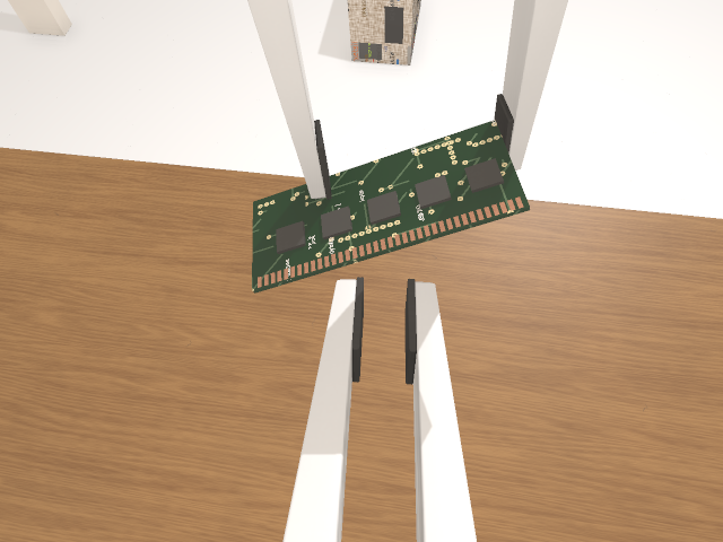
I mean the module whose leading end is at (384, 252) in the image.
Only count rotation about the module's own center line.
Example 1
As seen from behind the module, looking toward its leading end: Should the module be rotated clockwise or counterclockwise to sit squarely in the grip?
Counterclockwise
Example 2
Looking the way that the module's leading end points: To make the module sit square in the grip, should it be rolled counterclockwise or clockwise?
Counterclockwise
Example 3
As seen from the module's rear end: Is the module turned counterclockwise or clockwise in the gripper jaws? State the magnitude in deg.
Clockwise, 14°
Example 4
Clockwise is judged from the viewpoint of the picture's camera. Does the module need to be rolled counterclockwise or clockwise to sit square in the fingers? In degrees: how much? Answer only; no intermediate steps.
Clockwise, 14°
